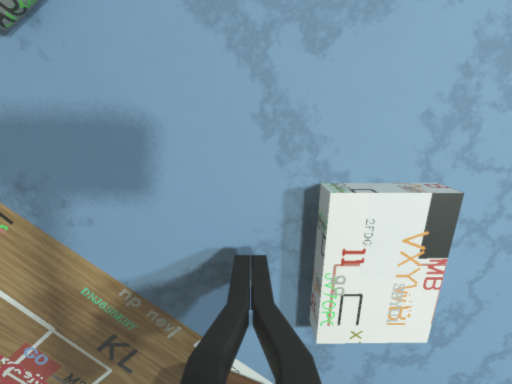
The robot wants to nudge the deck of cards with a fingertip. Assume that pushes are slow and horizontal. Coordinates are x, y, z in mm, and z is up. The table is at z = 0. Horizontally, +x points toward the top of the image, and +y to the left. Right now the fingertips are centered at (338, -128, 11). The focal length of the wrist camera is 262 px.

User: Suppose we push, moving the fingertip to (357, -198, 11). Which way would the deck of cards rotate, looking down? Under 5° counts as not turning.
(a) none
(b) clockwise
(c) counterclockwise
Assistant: b

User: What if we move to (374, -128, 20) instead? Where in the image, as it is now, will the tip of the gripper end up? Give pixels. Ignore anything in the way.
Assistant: (250, 206)

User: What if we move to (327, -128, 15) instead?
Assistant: (250, 289)
